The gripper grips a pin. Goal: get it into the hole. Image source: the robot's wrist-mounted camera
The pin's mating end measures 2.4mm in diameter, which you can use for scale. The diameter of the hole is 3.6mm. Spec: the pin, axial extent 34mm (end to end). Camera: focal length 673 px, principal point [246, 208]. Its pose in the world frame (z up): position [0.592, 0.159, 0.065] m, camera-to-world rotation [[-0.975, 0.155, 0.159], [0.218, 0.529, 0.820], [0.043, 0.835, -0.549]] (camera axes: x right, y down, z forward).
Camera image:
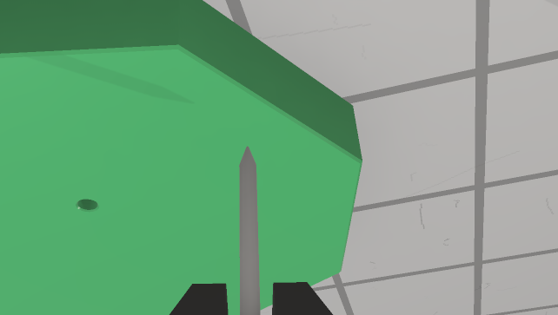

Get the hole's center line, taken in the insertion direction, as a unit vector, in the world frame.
[0.00, 0.00, -1.00]
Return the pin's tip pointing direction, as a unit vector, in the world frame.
[-0.01, 0.11, -0.99]
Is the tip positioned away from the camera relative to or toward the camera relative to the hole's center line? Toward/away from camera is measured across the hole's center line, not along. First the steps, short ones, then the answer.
Tip at [247, 147], hole at [87, 205]
Gap along the axis ≈ 5.7 mm
Pushed straight in, it lands at [245, 117]
Its miss has a component of 94.2 px toward the camera
Scale that way ≈ 3.69 px/mm
Offset = 94.2 / 3.69 = 25.5 mm
=> toward
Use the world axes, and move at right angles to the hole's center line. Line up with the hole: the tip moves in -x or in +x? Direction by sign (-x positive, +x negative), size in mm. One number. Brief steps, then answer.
Move right ≈ -25.0 mm, along [-0.94, 0.34, 0.00]
Move away from the camera ≈ 25.5 mm, along [0.34, 0.94, 0.00]
x: -25.0 × -0.94 + 25.5 × 0.34 = 32.2 mm
=> -32.2
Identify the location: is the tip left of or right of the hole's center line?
right
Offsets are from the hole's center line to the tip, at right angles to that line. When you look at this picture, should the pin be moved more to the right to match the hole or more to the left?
left
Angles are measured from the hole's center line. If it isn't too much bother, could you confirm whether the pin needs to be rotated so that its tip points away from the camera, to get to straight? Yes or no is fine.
No
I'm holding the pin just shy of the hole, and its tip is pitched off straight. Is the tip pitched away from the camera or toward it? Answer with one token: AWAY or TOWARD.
AWAY
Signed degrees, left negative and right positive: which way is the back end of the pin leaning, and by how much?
-3°
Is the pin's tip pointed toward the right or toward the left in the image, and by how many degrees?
Toward the right, 3°
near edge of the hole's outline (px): [86, 200]
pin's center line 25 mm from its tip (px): [249, 293]
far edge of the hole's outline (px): [88, 211]
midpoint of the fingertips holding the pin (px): [250, 311]
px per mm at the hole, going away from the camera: 3.1
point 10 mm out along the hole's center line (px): [82, 254]
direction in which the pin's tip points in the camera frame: [-0.01, -0.77, 0.63]
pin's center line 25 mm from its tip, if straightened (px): [256, 303]
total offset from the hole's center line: 35.7 mm
